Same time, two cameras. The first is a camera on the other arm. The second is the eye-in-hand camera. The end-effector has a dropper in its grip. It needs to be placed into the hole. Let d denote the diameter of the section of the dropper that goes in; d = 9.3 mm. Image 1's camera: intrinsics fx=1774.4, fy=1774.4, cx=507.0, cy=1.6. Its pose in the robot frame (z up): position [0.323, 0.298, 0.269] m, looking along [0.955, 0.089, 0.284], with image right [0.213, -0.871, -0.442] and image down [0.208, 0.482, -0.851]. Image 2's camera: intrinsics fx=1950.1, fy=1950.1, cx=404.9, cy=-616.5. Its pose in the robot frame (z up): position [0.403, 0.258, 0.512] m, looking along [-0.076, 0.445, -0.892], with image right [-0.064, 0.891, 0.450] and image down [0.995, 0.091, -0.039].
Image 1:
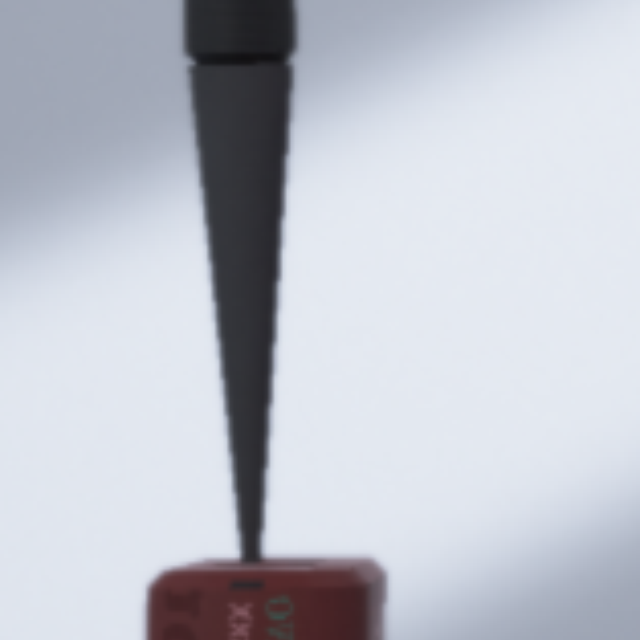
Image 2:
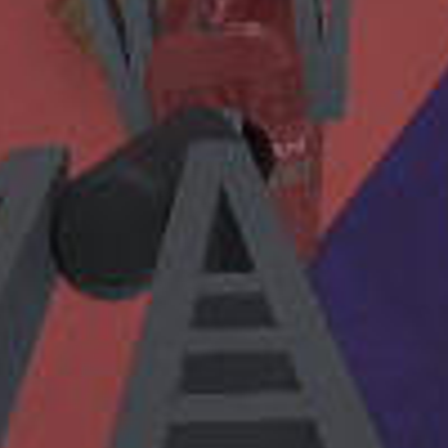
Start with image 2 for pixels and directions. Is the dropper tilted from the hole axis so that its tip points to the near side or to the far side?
Far side
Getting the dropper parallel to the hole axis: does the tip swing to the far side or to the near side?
Near side
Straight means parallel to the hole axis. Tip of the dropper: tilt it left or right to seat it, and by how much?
Left by 4.2°
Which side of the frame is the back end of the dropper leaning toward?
Left
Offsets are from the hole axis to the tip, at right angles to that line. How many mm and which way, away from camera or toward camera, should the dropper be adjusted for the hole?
5.4 mm away from the camera.
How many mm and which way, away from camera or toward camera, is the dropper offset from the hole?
5.4 mm toward the camera.
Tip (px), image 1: (251, 561)
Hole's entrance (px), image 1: (269, 563)
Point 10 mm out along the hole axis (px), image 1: (272, 448)
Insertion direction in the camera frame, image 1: [0.01, 0.96, -0.26]
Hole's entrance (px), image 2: (233, 159)
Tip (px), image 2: (234, 116)
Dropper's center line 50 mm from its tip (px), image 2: (187, 161)
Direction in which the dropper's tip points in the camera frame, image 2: [0.01, 0.27, 0.96]
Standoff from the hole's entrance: 0.4 mm
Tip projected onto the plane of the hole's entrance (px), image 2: (234, 115)
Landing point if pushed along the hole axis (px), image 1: (251, 565)
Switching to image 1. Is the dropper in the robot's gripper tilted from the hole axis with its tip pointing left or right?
Right
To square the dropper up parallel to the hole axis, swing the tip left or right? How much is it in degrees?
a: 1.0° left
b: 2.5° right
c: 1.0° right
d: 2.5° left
d
